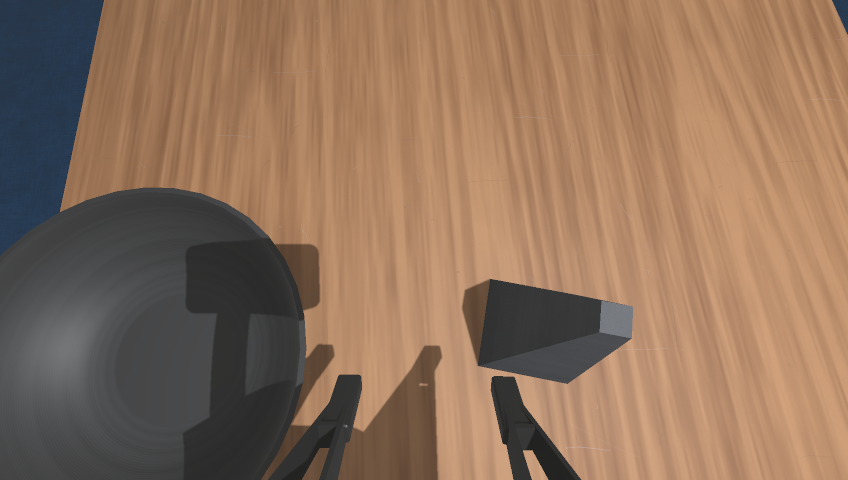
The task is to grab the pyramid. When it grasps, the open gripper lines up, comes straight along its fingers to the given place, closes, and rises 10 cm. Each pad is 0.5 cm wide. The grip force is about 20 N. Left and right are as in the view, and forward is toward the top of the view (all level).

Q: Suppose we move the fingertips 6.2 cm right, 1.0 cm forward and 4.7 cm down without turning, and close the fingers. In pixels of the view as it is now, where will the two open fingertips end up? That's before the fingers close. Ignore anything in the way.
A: [495, 352] and [592, 353]

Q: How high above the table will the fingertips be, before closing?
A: 3.2 cm

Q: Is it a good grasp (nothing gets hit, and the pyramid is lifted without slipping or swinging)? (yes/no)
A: yes
